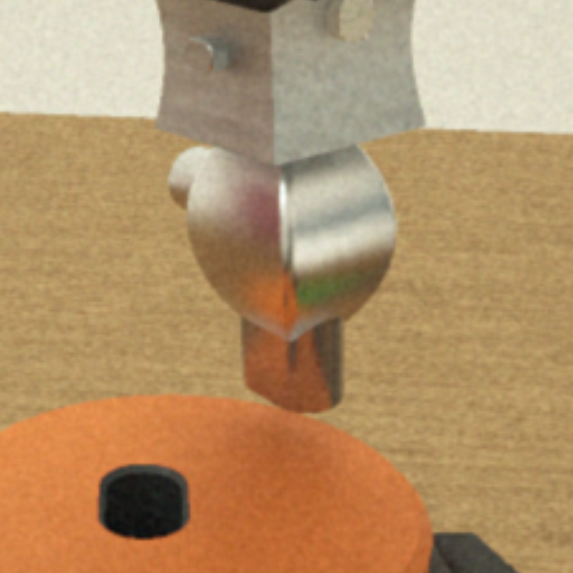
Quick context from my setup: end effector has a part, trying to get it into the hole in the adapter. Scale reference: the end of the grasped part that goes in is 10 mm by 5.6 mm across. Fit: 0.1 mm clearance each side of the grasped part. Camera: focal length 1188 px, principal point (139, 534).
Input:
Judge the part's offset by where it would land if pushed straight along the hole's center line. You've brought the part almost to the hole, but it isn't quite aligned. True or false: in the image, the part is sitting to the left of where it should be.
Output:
False
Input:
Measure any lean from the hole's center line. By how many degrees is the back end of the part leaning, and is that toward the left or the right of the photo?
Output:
5.4°, toward the left.
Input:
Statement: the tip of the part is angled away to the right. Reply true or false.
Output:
true
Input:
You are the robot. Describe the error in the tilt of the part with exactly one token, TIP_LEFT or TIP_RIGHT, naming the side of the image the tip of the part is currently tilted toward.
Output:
TIP_RIGHT
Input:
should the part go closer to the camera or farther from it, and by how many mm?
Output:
closer to the camera, 12.0 mm
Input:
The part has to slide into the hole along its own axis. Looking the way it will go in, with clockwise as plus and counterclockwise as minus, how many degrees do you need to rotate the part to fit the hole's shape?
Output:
+29.9°
